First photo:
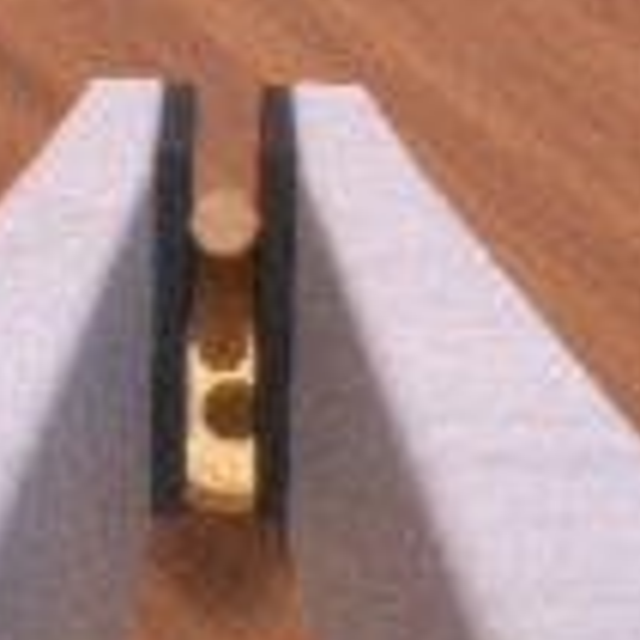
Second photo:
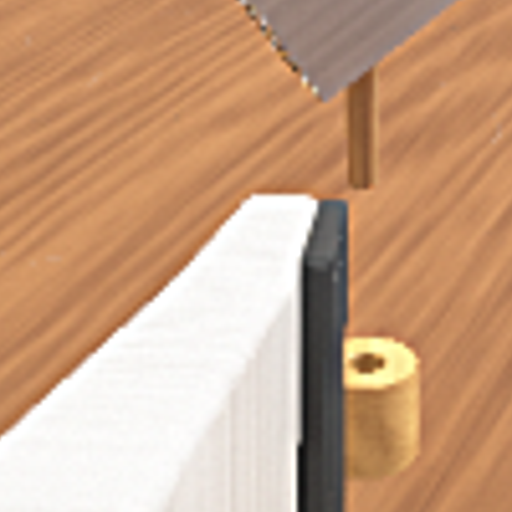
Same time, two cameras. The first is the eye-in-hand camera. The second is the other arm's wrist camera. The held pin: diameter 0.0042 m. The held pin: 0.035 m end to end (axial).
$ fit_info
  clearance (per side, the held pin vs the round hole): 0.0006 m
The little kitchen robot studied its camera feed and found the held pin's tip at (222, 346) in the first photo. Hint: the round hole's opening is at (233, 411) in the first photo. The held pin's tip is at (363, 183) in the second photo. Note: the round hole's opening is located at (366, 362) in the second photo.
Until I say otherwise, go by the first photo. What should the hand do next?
Move the held pin 1.1 mm to the right. Then push it straight in.
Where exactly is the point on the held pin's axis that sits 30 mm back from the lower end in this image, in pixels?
(224, 242)
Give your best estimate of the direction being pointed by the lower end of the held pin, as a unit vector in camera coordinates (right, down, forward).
[0.00, 0.40, 0.92]
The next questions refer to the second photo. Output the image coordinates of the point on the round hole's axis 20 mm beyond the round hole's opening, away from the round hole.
(364, 229)
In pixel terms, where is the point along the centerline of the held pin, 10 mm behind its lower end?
(362, 113)
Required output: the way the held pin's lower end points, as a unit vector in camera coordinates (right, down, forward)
[0.00, 0.94, 0.35]
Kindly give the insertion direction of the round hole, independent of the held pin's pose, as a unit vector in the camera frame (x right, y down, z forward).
[0.00, 0.94, 0.35]
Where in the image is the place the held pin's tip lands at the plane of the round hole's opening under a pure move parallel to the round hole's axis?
(365, 358)
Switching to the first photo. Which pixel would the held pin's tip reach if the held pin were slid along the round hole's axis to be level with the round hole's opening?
(220, 408)
